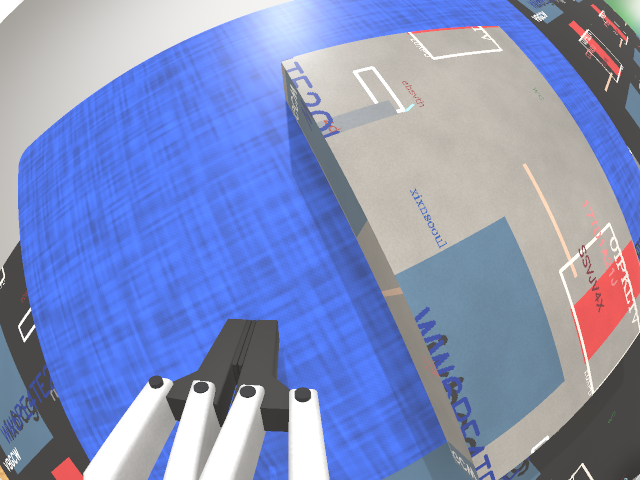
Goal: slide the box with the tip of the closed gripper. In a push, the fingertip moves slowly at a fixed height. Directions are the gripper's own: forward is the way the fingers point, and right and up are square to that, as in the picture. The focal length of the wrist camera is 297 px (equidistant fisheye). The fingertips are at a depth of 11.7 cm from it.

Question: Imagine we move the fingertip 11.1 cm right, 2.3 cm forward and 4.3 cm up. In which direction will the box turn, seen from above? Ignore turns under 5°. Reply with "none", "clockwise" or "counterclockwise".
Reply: none
